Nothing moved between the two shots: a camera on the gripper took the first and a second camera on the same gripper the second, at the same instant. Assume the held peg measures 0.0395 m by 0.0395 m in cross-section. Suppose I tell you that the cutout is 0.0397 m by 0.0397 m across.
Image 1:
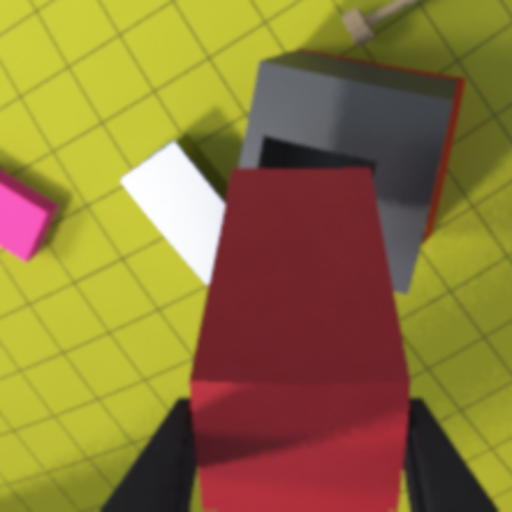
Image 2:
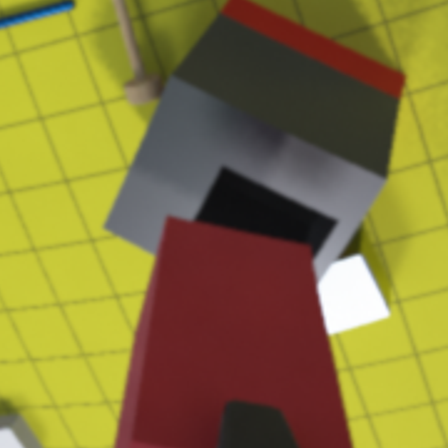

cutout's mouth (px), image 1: [308, 202]
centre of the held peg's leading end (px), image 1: [301, 226]
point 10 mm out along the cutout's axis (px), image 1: [301, 210]
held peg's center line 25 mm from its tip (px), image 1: [301, 271]
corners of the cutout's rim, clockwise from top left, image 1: [263, 135], [377, 161], [353, 267], [242, 239]
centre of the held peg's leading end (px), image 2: [220, 291]
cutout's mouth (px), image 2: [255, 237]
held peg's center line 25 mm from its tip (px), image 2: [220, 339]
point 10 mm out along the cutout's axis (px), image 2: [247, 255]
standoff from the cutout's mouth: 36.4 mm
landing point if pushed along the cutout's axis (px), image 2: [251, 220]
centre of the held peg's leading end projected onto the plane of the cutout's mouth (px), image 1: [325, 196]
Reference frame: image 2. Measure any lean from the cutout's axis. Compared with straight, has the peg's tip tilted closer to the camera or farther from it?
Farther from the camera.
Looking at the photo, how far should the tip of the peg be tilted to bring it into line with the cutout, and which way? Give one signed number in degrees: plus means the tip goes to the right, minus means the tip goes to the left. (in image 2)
11°
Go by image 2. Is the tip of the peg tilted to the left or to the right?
The tip is tilted to the left.
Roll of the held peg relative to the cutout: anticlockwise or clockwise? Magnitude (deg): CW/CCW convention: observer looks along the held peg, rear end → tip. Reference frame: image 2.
anticlockwise, 10 degrees
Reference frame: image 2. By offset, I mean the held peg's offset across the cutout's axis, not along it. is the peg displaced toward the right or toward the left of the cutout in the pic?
toward the left
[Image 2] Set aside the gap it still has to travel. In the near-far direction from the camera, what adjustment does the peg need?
Move it farther from the camera.
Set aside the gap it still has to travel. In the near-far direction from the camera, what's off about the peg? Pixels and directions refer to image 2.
It's too near the camera.
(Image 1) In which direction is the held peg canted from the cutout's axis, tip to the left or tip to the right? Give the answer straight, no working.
left
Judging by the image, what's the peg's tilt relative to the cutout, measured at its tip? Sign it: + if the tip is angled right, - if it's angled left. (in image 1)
-13°
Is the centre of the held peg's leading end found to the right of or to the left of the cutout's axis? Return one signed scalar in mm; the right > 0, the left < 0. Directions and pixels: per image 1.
6.0
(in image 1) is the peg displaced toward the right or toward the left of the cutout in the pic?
toward the right
